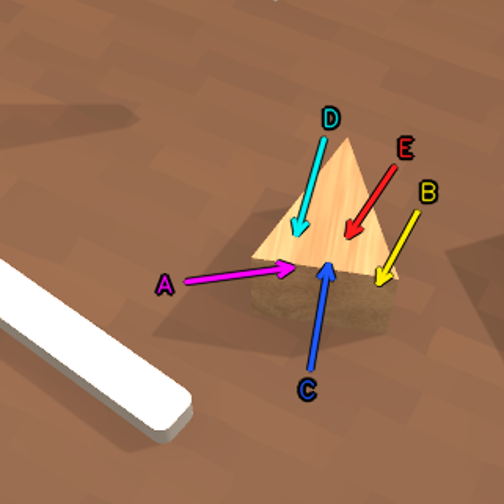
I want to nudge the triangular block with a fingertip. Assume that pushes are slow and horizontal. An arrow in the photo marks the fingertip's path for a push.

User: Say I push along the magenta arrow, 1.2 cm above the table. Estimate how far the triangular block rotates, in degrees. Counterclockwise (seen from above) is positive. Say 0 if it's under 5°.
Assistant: 19
